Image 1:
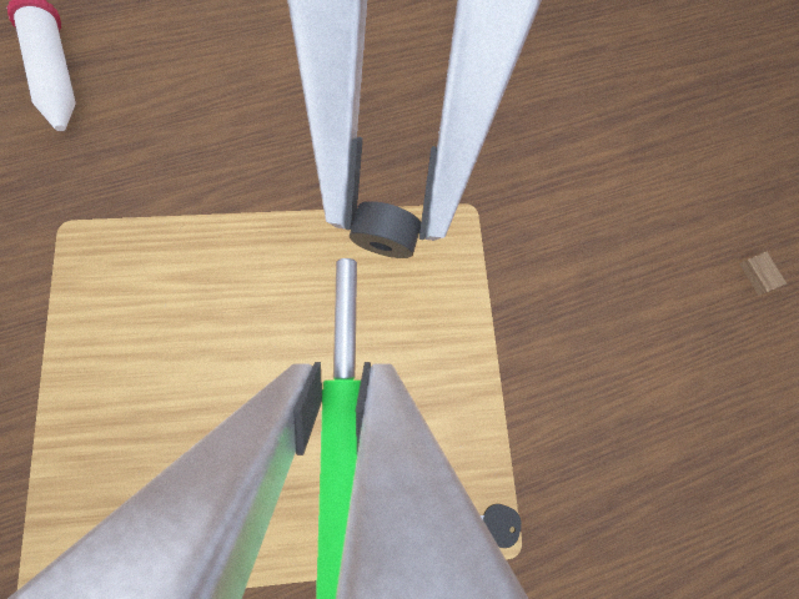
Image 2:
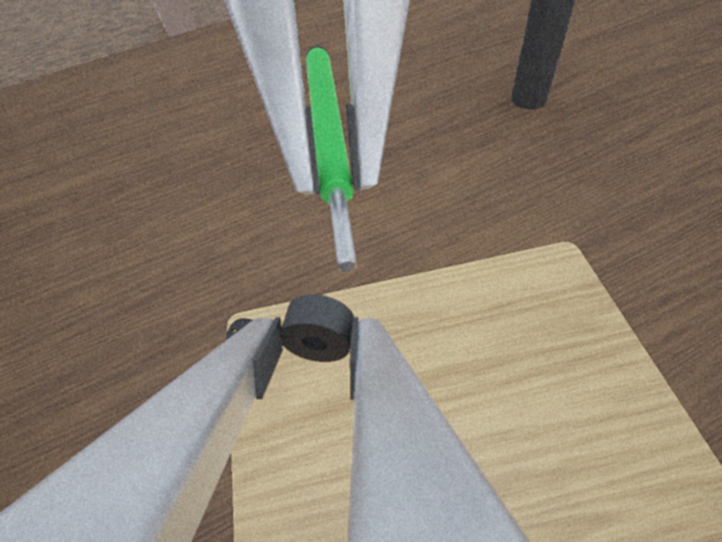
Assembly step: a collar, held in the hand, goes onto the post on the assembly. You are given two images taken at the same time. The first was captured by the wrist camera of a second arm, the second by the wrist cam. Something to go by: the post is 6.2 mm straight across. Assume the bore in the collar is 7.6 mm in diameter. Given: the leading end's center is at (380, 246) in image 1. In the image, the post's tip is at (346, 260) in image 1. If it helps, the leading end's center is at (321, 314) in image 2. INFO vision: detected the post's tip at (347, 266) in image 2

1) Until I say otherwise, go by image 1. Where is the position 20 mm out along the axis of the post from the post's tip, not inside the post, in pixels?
(348, 195)

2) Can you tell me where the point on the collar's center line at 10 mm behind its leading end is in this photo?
(389, 217)

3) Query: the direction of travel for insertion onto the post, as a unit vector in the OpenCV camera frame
[0.00, 0.98, -0.19]

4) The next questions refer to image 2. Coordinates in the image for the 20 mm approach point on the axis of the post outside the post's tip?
(355, 321)

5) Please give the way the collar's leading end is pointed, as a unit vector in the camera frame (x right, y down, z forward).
[0.14, -0.75, 0.65]

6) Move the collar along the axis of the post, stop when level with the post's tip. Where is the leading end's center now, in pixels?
(319, 294)

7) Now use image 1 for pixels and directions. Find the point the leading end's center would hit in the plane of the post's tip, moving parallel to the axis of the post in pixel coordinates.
(380, 270)

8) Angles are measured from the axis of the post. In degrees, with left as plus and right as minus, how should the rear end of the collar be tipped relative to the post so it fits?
+15°

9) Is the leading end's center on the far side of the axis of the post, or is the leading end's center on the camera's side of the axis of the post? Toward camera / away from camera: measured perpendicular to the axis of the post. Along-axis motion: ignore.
far side

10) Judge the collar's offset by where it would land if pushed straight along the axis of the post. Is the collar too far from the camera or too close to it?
Too far from the camera, by 11.6 mm.

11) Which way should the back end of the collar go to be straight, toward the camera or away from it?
Away from the camera, by 2°.

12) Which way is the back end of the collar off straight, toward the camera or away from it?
Toward the camera, by 2°.
